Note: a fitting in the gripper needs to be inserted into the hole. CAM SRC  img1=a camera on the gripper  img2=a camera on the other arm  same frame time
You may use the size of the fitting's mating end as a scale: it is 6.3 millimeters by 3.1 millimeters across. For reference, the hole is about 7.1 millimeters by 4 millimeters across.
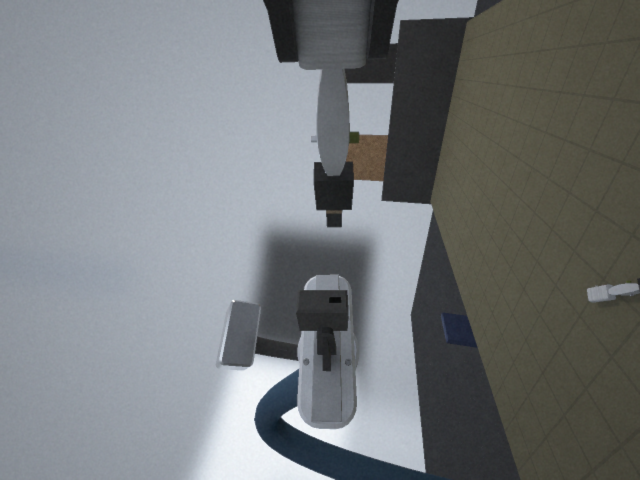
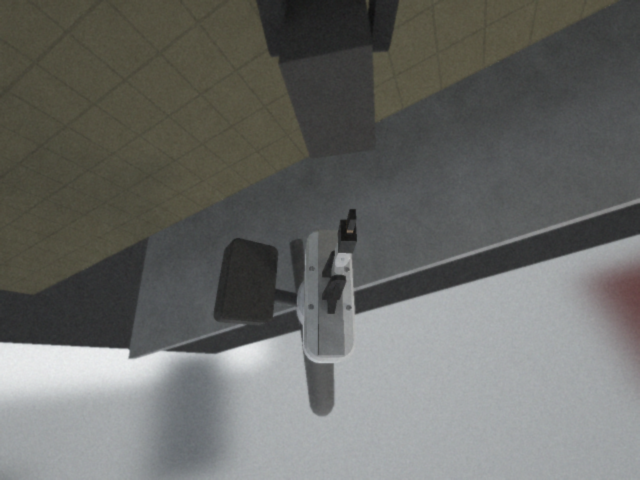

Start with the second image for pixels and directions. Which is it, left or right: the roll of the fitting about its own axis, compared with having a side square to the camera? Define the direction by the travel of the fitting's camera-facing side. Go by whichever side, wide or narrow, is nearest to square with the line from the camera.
Right
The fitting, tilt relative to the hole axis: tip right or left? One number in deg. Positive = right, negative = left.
14
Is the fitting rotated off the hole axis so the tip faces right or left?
Right
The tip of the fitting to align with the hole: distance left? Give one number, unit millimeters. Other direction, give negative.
-2.6
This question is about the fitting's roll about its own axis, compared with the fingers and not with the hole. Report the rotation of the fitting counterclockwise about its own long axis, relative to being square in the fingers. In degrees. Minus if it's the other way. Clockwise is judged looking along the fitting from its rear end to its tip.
0
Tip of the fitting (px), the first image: [334, 224]
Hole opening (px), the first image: [335, 300]
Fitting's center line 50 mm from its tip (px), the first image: [333, 124]
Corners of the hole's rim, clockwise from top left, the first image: [329, 297], [341, 297], [341, 303], [329, 303]
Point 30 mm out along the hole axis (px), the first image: [334, 269]
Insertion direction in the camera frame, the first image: [0.04, 0.70, 0.71]
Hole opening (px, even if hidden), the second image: [339, 94]
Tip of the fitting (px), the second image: [353, 214]
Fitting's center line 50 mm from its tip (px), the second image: [341, 254]
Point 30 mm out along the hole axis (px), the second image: [350, 166]
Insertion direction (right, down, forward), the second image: [-0.19, -0.45, -0.87]
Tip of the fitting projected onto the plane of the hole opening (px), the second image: [330, 96]
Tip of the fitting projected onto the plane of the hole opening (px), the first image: [335, 303]
